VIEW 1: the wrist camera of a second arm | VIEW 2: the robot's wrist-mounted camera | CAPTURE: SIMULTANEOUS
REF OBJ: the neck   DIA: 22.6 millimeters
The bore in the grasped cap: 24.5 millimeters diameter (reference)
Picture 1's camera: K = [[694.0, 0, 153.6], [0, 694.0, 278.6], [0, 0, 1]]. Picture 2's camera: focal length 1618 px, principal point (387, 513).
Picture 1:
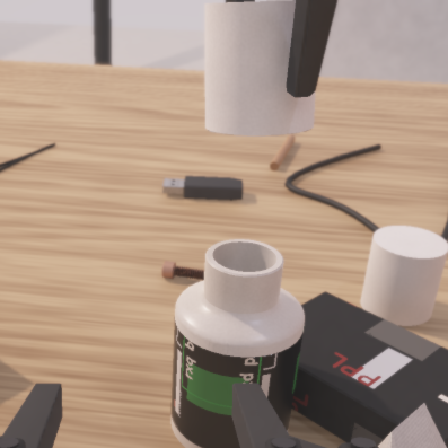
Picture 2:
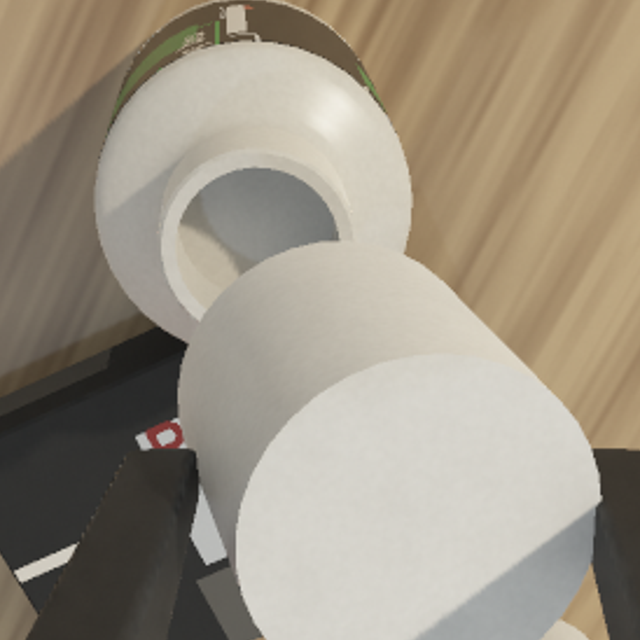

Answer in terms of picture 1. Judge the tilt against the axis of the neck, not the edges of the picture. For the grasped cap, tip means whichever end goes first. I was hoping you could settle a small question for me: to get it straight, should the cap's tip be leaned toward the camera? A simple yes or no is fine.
No
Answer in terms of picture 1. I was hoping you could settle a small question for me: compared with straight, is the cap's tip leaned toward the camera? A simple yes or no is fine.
Yes
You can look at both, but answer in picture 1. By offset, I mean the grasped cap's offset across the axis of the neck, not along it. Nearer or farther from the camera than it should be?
farther
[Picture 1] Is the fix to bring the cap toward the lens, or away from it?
Toward the lens, 7.1 mm.
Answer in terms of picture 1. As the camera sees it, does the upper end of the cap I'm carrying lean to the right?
No
